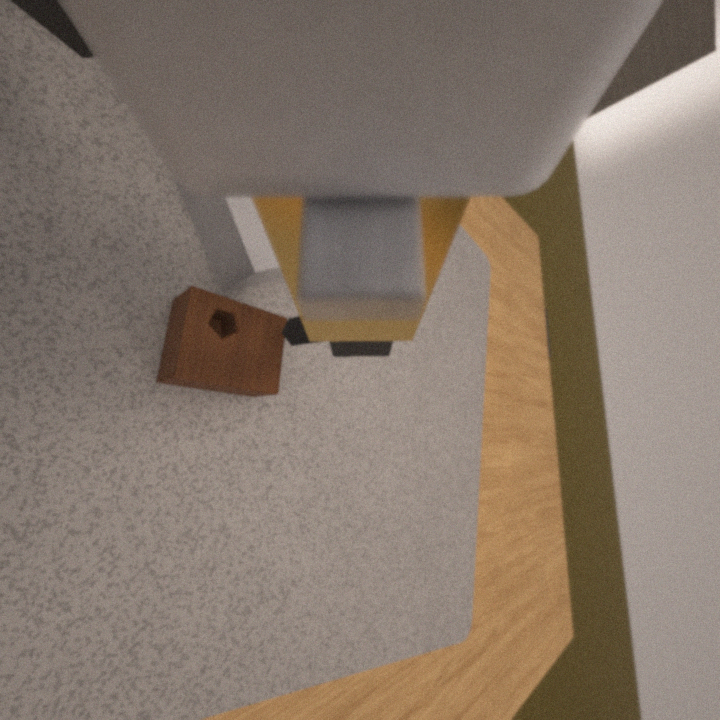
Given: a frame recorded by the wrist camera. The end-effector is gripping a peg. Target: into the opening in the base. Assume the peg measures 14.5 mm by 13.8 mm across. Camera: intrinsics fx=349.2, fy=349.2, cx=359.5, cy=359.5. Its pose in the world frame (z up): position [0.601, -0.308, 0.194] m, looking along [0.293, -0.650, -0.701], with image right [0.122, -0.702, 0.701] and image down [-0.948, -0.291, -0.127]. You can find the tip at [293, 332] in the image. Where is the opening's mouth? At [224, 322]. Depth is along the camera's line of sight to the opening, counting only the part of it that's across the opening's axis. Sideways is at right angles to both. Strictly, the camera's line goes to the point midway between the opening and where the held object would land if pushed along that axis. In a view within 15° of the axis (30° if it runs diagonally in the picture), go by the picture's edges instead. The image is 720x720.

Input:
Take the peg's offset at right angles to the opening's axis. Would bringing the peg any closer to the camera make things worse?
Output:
No
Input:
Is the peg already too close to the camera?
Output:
No
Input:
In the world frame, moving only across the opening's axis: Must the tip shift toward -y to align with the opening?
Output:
No
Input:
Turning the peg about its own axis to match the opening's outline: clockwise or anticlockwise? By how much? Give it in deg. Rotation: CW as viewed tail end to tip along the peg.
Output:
0°
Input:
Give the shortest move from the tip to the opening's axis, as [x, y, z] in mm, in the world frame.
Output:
[-4.1, 31.3, 0.0]
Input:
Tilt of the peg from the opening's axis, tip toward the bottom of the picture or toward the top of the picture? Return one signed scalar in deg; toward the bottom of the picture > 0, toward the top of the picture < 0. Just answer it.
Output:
-4
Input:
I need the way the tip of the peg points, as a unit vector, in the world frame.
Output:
[0.09, 0.00, -1.00]
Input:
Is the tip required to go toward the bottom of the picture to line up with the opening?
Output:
No
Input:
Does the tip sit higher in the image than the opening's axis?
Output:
No
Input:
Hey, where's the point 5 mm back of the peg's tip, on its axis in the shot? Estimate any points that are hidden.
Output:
[298, 331]
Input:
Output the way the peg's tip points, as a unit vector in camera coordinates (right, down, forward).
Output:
[-0.69, 0.05, 0.72]
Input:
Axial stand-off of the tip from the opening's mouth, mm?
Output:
12.8 mm
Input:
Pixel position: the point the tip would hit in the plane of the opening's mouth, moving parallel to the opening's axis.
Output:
[279, 336]
